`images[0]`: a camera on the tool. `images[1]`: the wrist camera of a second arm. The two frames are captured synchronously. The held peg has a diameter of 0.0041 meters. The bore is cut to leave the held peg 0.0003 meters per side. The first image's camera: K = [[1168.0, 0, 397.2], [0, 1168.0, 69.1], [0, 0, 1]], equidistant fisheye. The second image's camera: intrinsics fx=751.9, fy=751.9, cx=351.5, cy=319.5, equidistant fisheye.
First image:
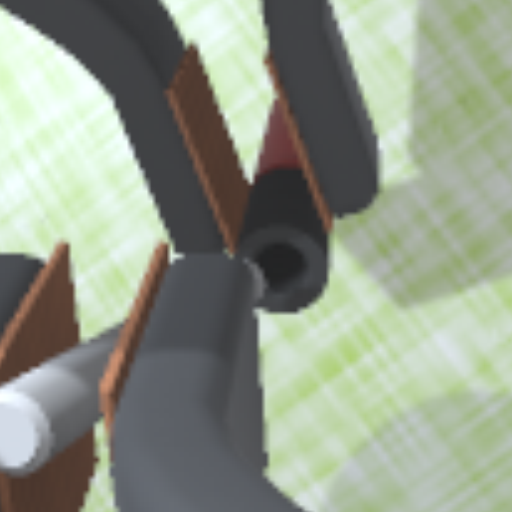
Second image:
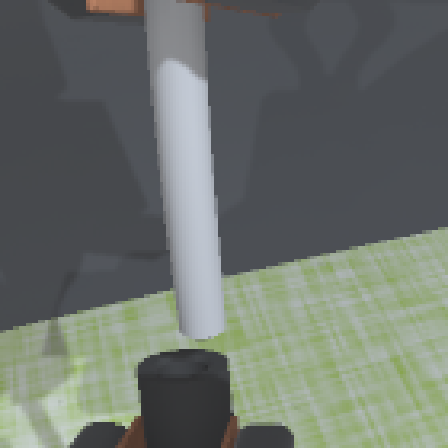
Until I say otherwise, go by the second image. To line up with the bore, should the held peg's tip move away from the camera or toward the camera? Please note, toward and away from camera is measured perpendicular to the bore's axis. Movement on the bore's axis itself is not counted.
away
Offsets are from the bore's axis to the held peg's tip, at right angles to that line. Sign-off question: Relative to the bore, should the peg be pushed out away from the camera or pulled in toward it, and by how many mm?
Out away from the camera, 2.1 mm
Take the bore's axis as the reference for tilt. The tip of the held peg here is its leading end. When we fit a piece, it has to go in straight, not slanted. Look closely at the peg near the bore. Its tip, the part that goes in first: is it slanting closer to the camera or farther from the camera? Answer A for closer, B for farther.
B
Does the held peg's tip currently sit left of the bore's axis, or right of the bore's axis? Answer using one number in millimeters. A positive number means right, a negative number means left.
2.1
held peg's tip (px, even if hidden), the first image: [242, 282]
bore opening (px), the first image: [280, 271]
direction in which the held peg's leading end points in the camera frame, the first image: [0.10, 0.03, 0.99]
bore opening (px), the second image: [182, 364]
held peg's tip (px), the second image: [203, 329]
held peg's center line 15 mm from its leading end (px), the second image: [186, 170]
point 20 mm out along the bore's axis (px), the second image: [165, 141]
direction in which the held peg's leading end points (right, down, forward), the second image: [-0.02, 0.81, 0.59]
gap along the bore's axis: 3.8 mm
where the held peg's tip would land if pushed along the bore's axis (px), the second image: [206, 370]
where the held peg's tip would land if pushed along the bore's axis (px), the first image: [246, 263]
